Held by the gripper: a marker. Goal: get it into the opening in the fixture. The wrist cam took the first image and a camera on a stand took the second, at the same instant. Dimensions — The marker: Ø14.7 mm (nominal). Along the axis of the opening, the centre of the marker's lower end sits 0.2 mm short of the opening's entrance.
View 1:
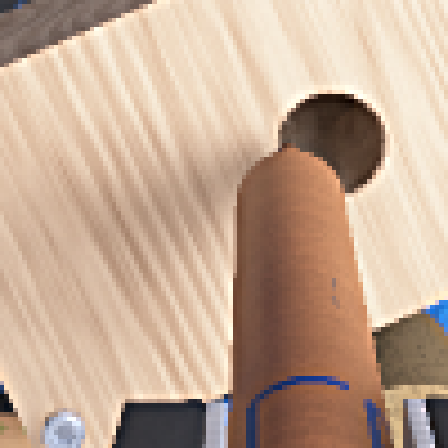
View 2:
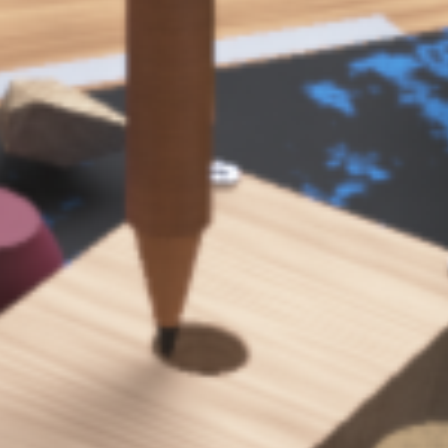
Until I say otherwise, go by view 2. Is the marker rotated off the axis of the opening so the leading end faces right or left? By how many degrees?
Right, 6°

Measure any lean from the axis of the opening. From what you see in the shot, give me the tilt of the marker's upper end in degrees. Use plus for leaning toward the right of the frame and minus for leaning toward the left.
-6°

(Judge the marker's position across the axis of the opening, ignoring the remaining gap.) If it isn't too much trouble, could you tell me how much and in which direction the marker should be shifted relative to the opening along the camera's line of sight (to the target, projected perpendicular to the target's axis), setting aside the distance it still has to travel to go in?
4.3 mm away from the camera

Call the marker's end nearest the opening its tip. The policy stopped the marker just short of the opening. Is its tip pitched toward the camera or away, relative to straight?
Its tip is pitched toward the camera.

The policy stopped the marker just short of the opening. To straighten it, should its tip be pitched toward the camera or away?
Its tip should be pitched away from the camera.
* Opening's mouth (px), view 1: [330, 146]
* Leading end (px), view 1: [286, 146]
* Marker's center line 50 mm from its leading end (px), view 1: [296, 275]
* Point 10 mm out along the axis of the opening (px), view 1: [338, 174]
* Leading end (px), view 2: [167, 355]
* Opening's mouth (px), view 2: [200, 348]
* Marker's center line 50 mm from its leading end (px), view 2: [169, 88]
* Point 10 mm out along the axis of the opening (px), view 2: [207, 298]
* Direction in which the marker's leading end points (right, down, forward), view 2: [-0.05, 0.89, 0.46]
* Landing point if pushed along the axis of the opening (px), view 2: [167, 356]
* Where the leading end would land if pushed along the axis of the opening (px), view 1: [285, 145]

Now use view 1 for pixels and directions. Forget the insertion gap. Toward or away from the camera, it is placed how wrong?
Too much toward the camera

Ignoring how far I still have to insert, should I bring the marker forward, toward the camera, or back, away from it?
I should bring it back.
